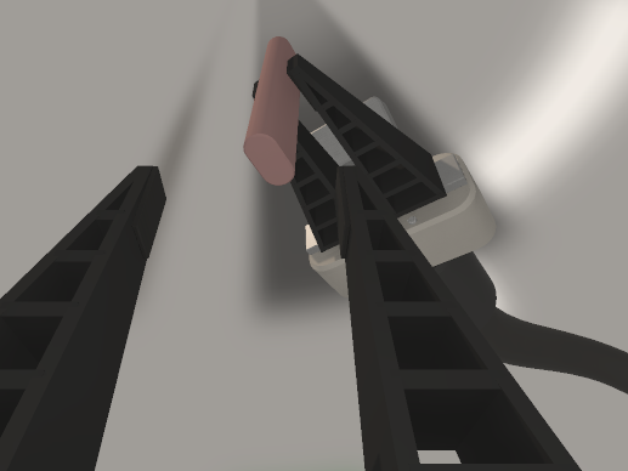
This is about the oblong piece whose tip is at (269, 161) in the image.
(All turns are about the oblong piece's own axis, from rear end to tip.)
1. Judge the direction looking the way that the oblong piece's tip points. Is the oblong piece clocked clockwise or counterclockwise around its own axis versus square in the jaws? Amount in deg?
Counterclockwise, 6 deg
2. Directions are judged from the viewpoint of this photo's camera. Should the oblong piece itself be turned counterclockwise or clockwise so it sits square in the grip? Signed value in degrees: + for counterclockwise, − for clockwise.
6
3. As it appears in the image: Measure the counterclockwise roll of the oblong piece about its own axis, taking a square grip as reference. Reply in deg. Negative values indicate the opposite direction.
-6
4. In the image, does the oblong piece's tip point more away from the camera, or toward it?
Toward
